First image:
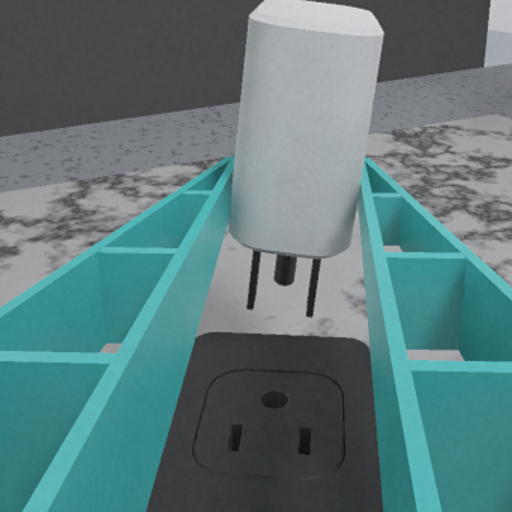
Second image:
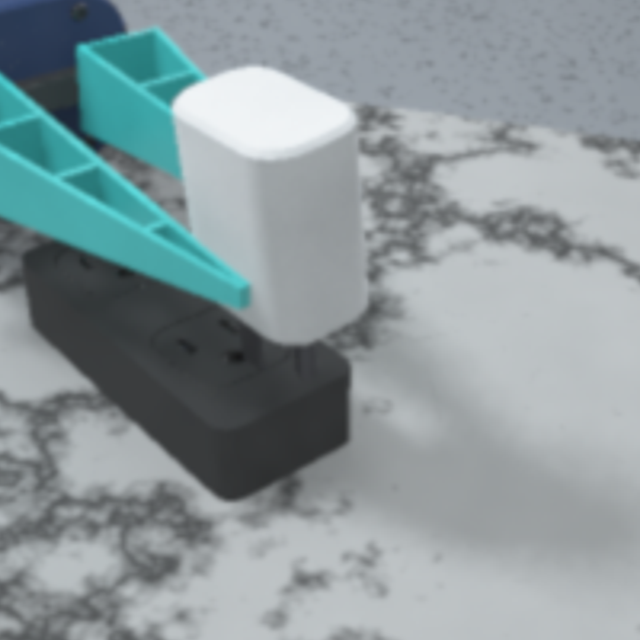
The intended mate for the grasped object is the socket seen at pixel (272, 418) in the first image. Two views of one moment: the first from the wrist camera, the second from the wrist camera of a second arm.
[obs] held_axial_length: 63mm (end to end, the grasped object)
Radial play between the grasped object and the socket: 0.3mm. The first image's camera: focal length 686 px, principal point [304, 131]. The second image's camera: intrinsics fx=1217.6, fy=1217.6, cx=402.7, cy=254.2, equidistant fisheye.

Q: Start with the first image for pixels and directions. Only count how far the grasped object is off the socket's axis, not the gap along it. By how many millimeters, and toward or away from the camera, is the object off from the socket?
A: 27 mm away from the camera.

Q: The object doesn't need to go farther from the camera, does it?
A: No, it doesn't.

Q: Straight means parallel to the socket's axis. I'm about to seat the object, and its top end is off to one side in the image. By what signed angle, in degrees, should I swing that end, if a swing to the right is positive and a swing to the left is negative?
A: -5°

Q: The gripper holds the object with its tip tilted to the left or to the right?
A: The tip is tilted to the left.

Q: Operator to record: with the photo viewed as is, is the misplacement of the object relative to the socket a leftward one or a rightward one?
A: Rightward

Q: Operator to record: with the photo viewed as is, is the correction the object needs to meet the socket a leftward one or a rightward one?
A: Leftward
